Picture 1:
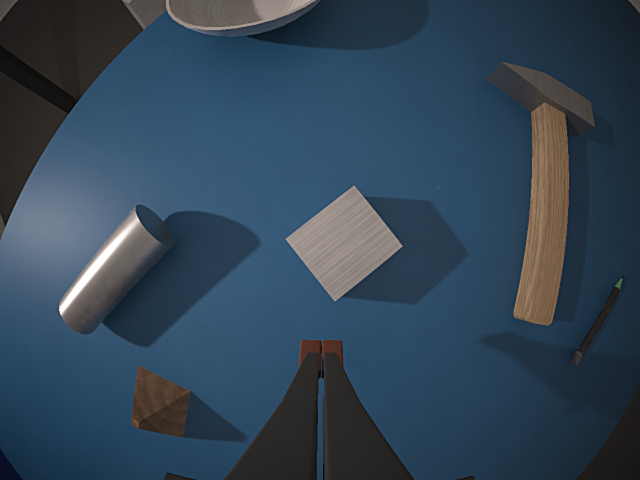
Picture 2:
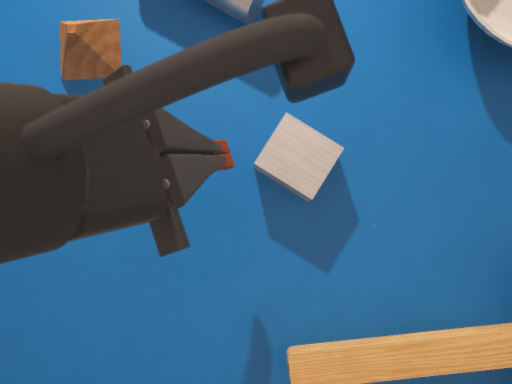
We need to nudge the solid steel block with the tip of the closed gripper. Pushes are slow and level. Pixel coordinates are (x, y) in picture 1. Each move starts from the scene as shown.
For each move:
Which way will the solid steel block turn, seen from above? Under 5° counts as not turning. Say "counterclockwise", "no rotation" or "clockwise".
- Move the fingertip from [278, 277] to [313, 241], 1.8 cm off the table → clockwise
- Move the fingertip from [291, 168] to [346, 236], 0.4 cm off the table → clockwise
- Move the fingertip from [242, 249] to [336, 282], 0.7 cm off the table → counterclockwise
